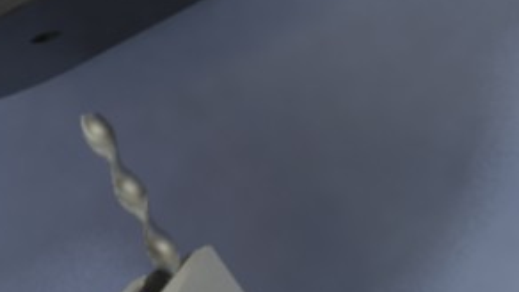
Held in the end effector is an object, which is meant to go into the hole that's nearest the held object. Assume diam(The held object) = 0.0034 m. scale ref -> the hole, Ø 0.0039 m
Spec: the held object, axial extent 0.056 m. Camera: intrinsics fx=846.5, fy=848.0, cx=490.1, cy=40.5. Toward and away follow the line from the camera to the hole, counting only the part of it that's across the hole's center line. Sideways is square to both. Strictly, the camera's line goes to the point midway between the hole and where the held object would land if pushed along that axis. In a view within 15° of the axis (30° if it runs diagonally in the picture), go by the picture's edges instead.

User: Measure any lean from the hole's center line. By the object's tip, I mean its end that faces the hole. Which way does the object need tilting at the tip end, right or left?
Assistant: Right
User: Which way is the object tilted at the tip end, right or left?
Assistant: Left
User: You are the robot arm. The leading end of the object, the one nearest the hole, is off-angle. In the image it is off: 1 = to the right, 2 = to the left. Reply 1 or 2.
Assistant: 2
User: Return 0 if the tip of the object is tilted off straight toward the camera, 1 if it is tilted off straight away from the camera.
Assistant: 1
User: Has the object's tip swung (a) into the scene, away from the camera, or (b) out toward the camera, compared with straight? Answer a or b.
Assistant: a
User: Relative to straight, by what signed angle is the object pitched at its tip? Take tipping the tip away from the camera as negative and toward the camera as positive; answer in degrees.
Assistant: -3.3°
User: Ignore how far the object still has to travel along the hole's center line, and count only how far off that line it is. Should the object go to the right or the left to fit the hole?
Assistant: It should go to the left.
